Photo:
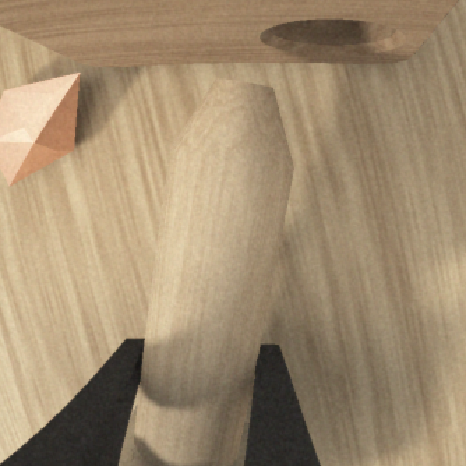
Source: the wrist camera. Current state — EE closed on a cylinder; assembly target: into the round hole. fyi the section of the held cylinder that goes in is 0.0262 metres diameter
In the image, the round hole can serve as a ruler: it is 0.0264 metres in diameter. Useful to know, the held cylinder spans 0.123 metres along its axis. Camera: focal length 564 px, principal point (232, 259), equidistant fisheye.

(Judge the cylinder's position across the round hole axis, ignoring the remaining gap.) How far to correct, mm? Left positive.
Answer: -18.1 mm
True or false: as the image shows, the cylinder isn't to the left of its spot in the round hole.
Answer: False
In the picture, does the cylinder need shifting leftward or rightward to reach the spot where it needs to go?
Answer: It needs shifting rightward.
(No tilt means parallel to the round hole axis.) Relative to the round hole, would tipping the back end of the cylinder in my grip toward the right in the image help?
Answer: Yes
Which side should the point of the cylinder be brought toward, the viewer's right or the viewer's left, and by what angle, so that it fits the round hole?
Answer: The viewer's left, 9.4°
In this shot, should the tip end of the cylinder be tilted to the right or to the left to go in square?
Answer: It should be tilted to the left.
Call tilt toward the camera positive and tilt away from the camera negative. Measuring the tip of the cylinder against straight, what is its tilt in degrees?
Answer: +6.8°
